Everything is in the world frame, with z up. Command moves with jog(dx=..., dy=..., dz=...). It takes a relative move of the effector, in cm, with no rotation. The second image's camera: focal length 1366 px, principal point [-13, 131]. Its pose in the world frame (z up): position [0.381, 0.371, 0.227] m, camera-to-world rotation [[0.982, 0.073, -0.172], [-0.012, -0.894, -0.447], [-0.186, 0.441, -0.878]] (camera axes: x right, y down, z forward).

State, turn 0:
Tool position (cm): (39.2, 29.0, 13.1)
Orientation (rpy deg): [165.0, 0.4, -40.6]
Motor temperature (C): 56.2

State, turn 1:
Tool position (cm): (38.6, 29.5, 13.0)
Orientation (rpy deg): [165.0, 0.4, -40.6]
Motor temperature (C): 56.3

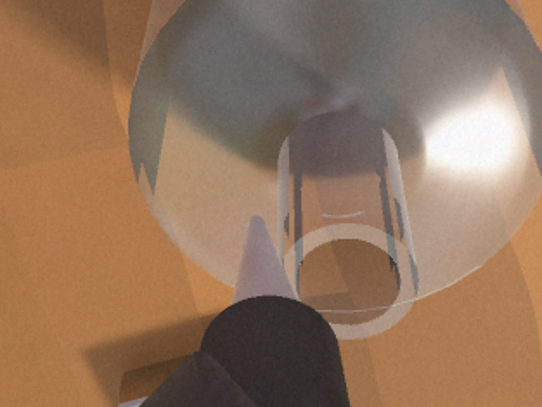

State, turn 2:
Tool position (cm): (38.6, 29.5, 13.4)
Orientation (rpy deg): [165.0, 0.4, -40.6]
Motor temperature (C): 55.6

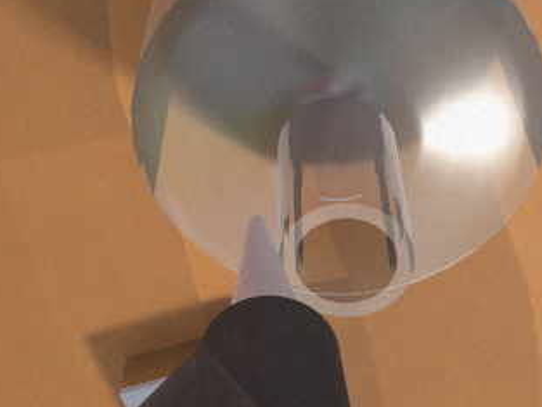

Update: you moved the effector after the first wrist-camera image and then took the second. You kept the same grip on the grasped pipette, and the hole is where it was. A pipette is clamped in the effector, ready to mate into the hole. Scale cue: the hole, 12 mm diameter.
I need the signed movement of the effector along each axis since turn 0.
(-0.6, 0.5, 0.3)
